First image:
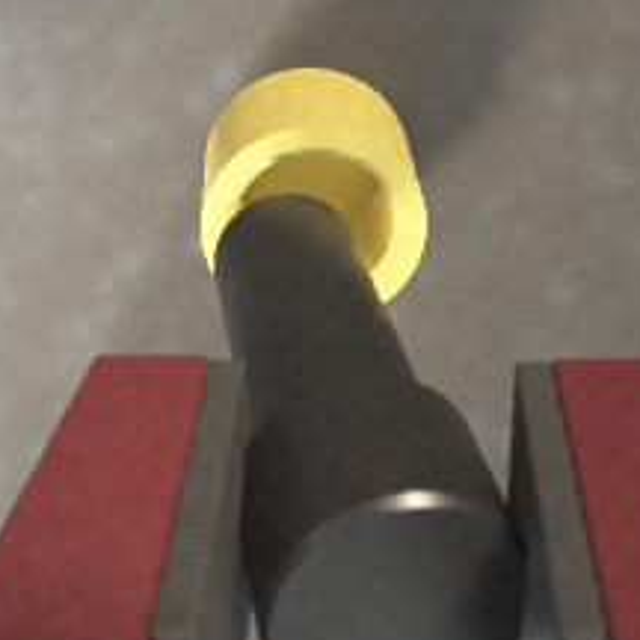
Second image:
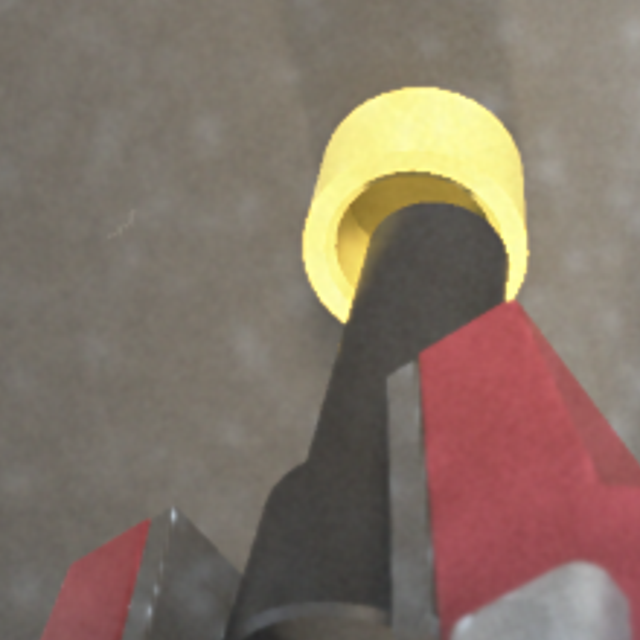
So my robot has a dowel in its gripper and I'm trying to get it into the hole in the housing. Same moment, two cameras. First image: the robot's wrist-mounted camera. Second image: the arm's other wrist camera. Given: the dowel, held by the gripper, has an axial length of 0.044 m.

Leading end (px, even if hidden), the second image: [438, 257]
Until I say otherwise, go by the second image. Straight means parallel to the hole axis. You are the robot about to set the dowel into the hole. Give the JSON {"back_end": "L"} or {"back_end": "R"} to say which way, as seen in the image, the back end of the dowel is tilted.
{"back_end": "L"}
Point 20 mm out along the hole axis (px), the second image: [401, 383]
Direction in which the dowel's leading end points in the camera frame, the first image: [-0.22, -0.39, 0.89]
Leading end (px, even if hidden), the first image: [283, 254]
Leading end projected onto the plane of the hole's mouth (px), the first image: [282, 232]
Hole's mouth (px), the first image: [314, 229]
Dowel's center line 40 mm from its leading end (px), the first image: [385, 565]
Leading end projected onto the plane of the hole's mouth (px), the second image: [440, 235]
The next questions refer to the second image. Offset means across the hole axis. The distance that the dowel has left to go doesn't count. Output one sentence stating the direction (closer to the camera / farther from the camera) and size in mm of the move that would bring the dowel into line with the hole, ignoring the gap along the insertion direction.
Move it 2 mm farther from the camera.
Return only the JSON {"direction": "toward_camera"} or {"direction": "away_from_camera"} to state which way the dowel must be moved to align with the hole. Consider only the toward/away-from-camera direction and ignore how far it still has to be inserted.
{"direction": "away_from_camera"}
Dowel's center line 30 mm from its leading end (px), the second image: [386, 516]
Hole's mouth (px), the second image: [414, 252]
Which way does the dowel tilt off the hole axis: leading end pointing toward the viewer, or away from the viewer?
Toward
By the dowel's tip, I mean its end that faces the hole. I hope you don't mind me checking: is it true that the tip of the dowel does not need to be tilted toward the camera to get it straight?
Yes
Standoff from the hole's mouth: 0.004 m
